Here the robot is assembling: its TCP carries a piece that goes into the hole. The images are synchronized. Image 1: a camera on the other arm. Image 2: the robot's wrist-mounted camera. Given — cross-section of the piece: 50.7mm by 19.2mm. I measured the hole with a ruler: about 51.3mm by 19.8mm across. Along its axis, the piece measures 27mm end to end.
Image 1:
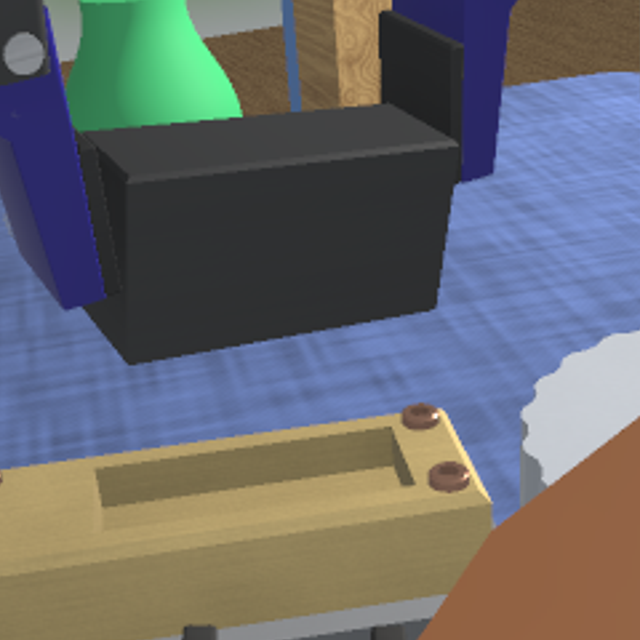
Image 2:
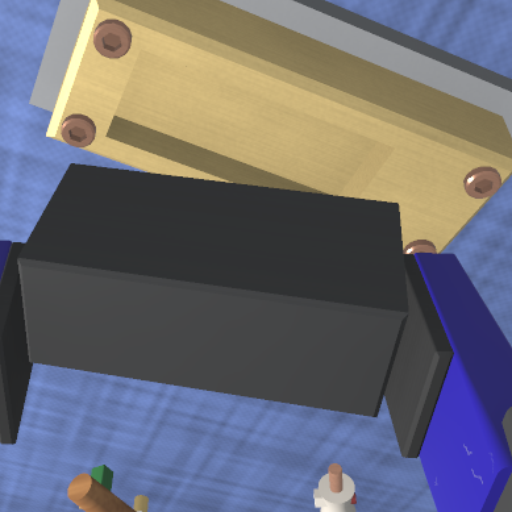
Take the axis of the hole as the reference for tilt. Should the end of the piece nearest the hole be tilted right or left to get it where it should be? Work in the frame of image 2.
left

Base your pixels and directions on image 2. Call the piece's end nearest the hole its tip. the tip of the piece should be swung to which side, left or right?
left

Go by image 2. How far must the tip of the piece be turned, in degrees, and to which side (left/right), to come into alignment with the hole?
6 degrees, left

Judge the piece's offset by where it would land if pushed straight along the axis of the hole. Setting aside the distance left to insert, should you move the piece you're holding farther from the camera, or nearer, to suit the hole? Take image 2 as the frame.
Farther

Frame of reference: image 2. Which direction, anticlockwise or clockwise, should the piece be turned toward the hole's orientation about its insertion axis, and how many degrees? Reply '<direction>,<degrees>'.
clockwise,20

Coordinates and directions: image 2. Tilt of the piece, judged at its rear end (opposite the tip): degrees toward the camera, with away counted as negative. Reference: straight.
7°

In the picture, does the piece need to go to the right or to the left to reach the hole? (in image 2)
It needs to go to the right.

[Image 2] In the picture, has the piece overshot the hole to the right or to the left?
It has overshot to the left.
